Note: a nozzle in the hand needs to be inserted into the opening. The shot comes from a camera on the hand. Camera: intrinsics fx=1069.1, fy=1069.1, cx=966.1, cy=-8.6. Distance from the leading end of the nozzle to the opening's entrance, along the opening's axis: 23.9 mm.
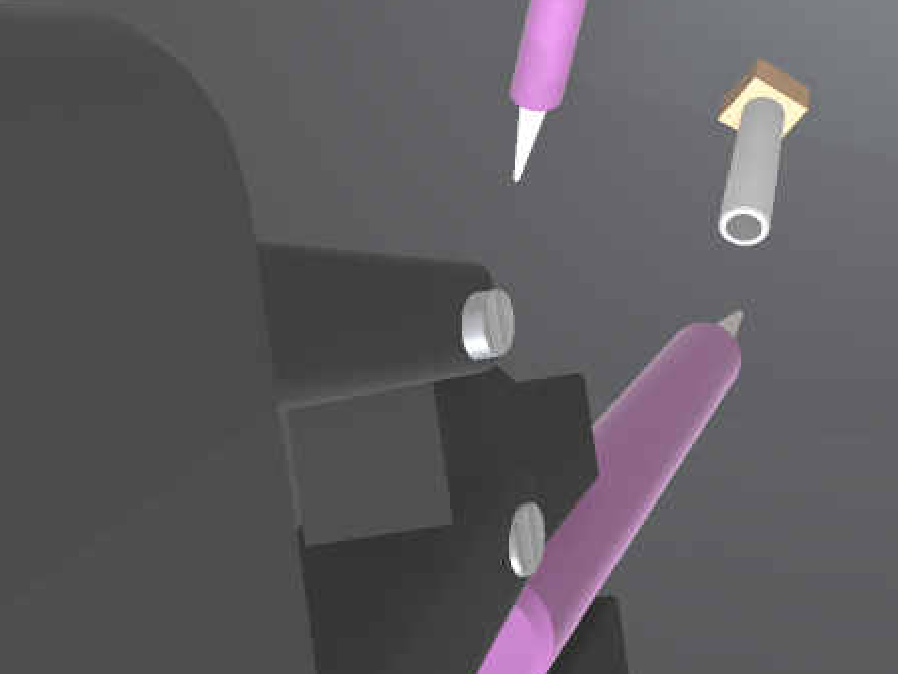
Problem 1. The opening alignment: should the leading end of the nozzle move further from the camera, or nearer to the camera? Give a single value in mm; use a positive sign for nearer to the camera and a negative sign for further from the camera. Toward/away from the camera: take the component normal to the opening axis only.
-3.3
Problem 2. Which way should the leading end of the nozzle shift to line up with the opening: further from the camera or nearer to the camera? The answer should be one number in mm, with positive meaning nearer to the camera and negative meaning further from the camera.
-3.3
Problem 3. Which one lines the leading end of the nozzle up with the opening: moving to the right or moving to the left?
left
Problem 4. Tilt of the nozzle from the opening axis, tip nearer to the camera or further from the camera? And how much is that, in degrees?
further, 29°
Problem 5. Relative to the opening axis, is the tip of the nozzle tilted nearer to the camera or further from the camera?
further
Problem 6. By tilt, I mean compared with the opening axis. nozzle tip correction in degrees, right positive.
-10
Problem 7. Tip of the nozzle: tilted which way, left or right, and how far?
10° to the right
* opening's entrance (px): x=744, y=227
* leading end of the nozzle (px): x=738, y=313
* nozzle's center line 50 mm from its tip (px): x=642, y=438
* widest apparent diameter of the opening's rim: 36 px
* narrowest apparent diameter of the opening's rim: 27 px
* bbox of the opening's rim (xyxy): [725, 213, 762, 241]
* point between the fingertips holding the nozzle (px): x=553, y=546
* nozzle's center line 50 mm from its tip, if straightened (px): x=688, y=629
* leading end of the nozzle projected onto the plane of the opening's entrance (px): x=754, y=214
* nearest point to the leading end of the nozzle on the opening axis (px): x=727, y=328
